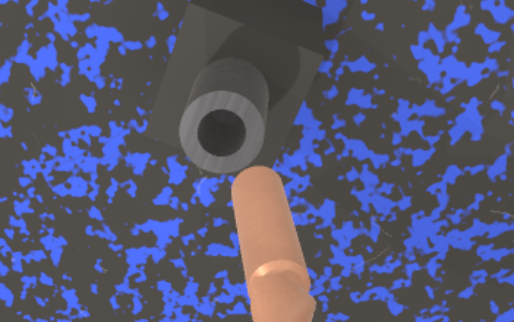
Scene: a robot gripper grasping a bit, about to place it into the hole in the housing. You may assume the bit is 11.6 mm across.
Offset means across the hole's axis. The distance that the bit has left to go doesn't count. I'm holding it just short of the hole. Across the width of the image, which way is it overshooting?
To the right.
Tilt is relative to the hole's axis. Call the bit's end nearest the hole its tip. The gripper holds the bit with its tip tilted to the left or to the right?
The tip is tilted to the left.
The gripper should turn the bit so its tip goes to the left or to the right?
So the tip goes to the right.
